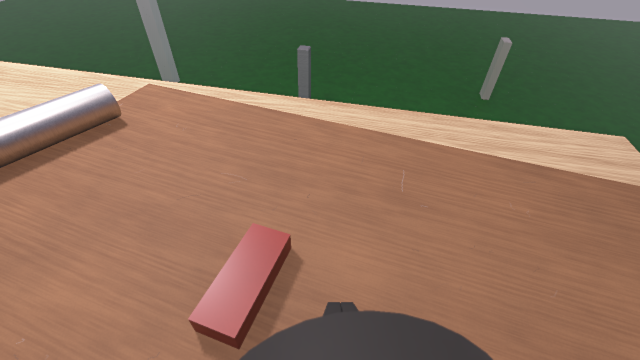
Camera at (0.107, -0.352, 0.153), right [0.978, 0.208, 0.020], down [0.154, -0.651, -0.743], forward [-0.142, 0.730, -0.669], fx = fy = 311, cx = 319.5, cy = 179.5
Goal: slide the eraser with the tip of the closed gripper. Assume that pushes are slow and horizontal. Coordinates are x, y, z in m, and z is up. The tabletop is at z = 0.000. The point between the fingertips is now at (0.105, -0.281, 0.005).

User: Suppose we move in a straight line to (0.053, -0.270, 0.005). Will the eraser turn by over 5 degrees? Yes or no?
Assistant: Yes

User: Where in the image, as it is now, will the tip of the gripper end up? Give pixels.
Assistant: (247, 268)

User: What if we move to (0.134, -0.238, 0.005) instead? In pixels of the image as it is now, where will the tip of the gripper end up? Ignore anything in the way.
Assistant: (401, 248)

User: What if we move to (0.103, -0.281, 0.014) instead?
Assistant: (337, 300)
